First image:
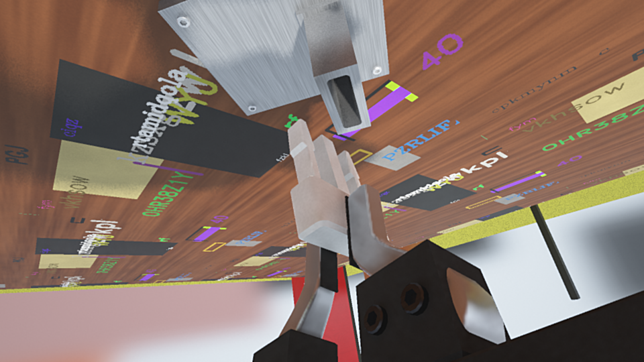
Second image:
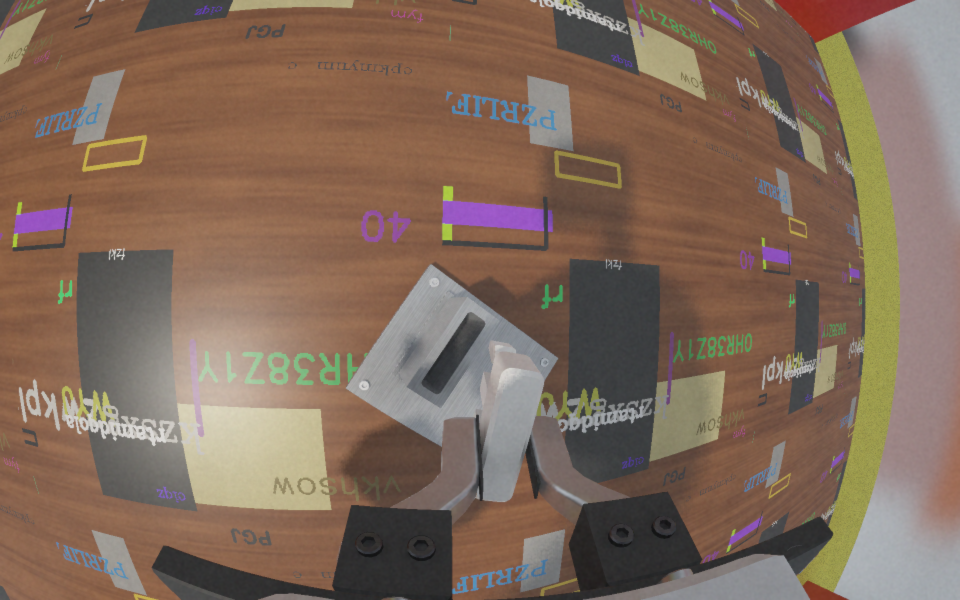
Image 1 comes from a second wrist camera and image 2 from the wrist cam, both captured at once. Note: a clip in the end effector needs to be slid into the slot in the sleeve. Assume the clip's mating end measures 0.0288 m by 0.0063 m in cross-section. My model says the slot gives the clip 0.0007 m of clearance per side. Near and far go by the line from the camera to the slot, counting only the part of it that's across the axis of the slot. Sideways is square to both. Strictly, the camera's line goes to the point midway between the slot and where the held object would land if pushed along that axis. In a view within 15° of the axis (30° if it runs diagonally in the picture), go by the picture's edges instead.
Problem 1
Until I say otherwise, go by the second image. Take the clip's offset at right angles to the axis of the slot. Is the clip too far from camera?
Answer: Yes
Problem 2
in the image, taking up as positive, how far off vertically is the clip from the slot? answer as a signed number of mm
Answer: -2.0 mm
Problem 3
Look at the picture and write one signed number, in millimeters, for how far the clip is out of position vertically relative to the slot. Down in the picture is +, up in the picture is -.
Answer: +2.0 mm
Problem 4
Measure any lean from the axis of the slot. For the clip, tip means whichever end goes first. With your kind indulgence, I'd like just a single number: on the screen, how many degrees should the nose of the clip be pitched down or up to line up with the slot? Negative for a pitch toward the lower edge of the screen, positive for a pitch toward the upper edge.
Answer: -13.4°
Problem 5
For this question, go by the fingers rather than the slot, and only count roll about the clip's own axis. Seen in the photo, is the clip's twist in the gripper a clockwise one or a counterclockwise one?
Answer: It's a clockwise twist.
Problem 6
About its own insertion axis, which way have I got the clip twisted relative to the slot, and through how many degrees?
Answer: Counterclockwise, through 24.6 degrees.
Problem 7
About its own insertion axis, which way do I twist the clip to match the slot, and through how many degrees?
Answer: Clockwise, through 24.6 degrees.
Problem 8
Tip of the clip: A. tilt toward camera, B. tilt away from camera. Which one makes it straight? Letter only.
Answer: A
